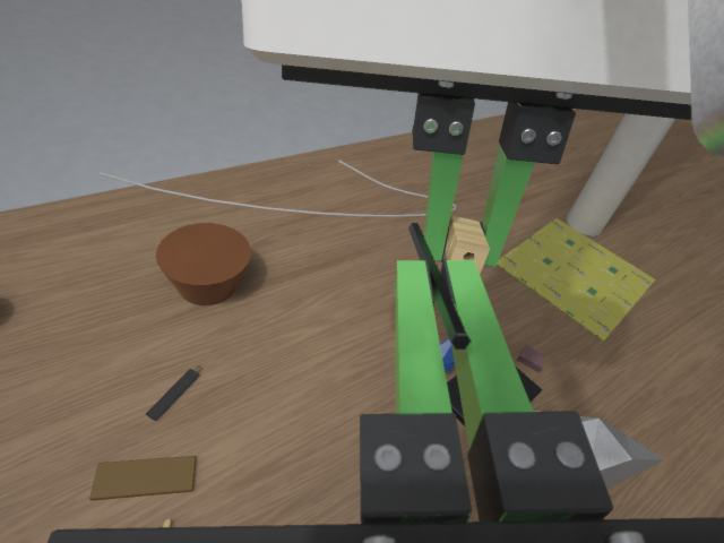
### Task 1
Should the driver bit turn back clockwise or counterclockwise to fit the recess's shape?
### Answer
clockwise

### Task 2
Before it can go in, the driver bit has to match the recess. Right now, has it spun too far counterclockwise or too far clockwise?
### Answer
counterclockwise

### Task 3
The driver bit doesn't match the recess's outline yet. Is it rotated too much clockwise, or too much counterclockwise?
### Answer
It's rotated too much counterclockwise.

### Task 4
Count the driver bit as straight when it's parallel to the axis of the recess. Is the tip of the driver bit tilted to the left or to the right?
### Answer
The tip is tilted to the left.

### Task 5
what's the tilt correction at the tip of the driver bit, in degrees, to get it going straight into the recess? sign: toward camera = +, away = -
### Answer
+4°

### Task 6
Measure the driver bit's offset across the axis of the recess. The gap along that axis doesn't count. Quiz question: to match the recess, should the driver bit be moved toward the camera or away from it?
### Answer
Away from it

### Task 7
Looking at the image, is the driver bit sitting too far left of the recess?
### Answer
Yes

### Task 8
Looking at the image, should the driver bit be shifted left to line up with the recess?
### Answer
No

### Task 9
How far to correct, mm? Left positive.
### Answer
-16.0 mm
